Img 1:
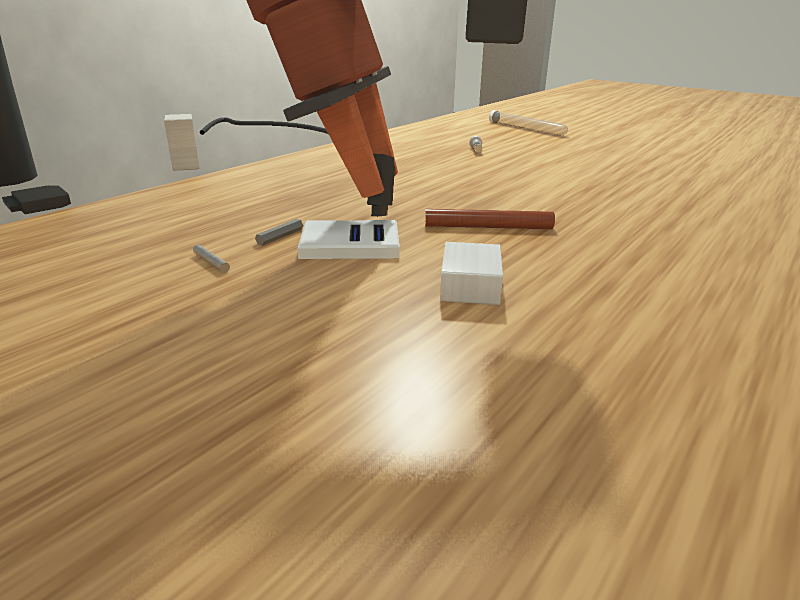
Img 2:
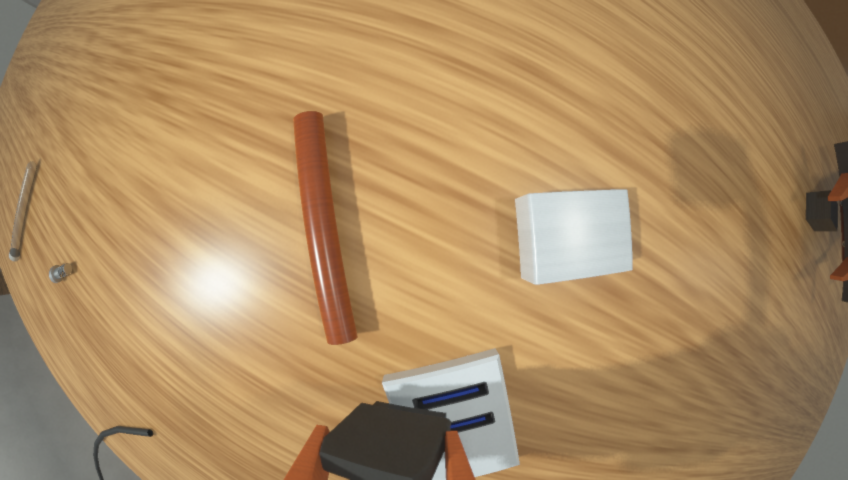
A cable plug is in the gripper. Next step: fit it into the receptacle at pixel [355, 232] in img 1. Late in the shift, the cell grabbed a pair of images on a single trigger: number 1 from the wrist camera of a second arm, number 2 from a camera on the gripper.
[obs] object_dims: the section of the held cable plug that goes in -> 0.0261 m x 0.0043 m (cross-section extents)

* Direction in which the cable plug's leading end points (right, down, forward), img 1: [-0.07, 0.98, 0.18]
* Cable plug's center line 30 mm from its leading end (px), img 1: (382, 166)
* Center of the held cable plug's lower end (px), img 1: (379, 215)
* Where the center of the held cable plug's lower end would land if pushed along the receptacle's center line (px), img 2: (410, 404)
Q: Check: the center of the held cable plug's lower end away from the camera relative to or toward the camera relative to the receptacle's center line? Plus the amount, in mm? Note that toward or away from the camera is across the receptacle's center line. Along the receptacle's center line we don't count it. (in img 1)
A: Away, 14.7 mm
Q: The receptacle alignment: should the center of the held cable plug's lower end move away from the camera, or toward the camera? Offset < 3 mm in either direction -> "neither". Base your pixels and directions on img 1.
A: Toward
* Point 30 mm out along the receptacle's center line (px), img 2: (468, 478)
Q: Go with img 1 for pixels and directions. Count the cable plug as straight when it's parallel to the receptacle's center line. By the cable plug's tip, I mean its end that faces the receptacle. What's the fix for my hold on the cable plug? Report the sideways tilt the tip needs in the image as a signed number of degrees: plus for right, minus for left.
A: 4°
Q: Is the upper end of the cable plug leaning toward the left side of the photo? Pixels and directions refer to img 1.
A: No
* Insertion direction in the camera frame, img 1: [-0.01, 0.89, 0.46]
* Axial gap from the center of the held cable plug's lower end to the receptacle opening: 5.2 mm
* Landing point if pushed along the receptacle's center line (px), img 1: (379, 223)
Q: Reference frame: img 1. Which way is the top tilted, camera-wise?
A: Away from the camera.
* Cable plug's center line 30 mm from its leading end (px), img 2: (374, 462)
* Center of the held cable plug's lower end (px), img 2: (410, 411)
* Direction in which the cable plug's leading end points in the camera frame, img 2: [0.30, -0.02, 0.95]
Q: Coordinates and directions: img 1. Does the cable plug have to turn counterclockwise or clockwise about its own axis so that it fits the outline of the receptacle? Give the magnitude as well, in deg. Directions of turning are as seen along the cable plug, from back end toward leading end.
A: Counterclockwise, 14°
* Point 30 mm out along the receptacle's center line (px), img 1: (353, 183)
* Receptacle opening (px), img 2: (458, 426)
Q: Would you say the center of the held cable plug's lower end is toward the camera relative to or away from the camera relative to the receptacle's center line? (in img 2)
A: Toward
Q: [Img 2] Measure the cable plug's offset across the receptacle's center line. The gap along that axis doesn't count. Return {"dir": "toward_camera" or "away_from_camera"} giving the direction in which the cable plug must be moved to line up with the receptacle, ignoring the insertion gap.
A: {"dir": "away_from_camera"}
